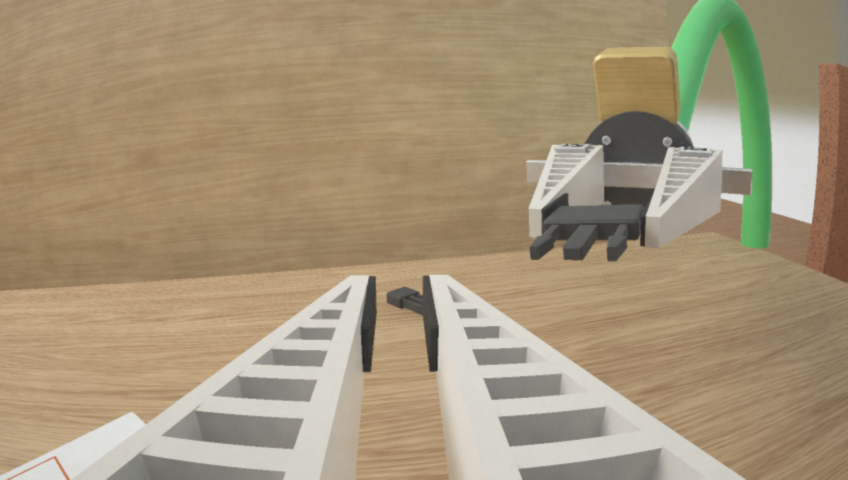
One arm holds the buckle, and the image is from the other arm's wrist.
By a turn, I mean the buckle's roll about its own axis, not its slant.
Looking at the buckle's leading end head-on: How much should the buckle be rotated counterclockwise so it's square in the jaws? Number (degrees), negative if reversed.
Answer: -4.4
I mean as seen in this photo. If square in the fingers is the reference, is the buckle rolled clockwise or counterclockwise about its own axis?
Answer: Counterclockwise
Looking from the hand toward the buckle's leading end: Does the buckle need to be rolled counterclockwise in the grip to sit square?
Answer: Yes
